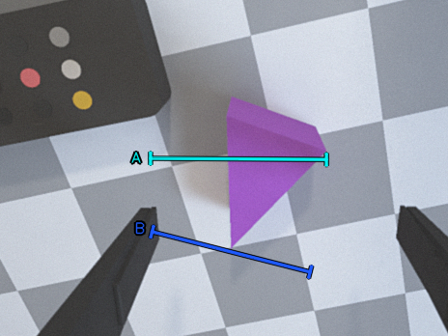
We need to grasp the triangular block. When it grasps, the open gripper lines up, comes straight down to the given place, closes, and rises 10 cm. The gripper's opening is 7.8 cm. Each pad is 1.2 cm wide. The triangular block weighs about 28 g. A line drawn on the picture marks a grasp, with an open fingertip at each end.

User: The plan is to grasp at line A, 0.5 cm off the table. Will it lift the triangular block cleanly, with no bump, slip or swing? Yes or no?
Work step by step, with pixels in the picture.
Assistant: Open fingertips: [150, 158] and [326, 159]
Way in: clear.
The fingers overlap it by 2.5 cm from their tips.
Width at the pads: 2.5 cm
Once gripped, the pads press on it about 20° from head-on.
Weight: about 28 g
Center of mass: [260, 159], 0.4 cm horizontally from the middle of where it's gripped
The pads can hold that.
Answer: Yes
